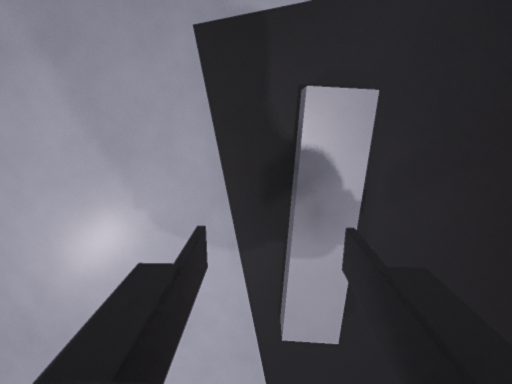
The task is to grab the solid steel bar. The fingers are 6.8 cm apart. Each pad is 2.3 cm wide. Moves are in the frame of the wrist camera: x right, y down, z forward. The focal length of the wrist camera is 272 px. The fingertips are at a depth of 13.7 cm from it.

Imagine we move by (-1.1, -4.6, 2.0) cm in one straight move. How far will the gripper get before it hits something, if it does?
About 3.6 cm
